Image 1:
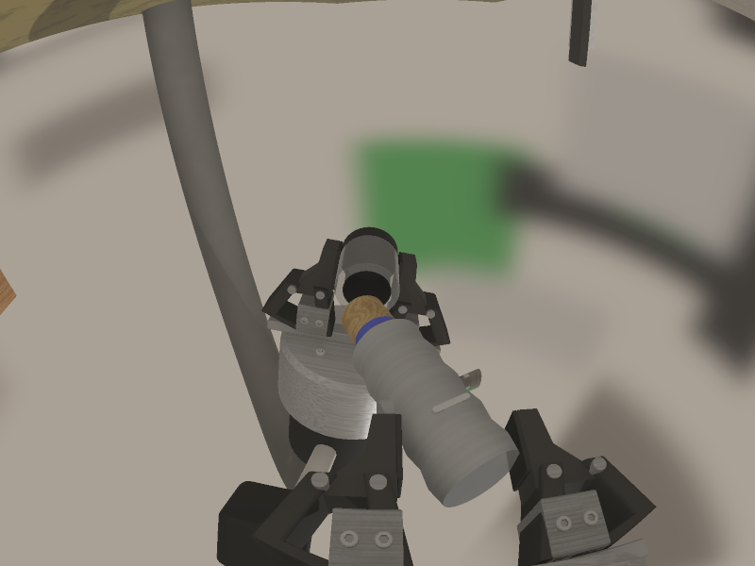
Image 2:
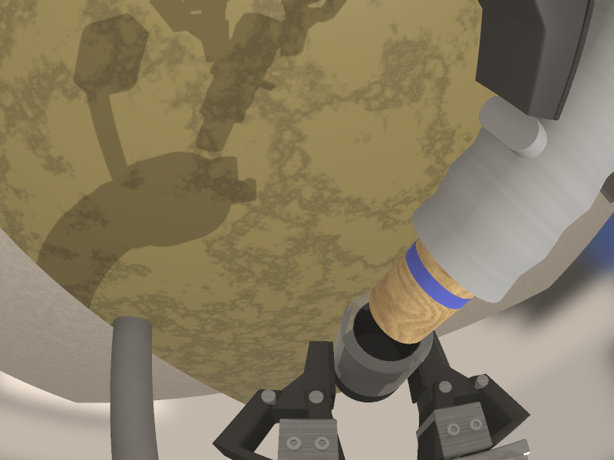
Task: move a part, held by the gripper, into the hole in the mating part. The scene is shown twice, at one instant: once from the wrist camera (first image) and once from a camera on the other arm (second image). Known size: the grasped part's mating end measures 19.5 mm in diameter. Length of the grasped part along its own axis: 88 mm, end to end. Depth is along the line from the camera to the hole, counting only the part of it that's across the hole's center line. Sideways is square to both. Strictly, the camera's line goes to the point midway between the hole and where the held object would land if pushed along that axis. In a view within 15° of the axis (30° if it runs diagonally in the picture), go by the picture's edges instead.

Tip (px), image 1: [361, 313]
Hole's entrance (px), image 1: [366, 291]
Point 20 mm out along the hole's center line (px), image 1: [364, 320]
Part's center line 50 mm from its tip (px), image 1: [419, 394]
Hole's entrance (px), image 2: [388, 328]
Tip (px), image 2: [396, 314]
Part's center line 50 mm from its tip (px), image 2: [532, 169]
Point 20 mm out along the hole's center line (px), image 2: [406, 292]
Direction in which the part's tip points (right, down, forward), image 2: [-0.46, 0.71, 0.54]
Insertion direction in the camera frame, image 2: [-0.03, 0.72, 0.70]
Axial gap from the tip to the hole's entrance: 13.1 mm
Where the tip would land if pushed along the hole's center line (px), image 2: [385, 335]
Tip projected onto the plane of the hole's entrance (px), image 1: [363, 295]
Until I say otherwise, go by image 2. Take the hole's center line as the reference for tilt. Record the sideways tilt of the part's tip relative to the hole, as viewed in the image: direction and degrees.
Left, 18°
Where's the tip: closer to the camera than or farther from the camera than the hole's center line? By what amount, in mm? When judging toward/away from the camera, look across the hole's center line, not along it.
Closer, 2.9 mm
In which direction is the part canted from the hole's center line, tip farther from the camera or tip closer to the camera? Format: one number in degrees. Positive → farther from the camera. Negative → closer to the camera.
-19
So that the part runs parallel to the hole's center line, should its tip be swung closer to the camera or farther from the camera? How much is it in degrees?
Farther, 19°
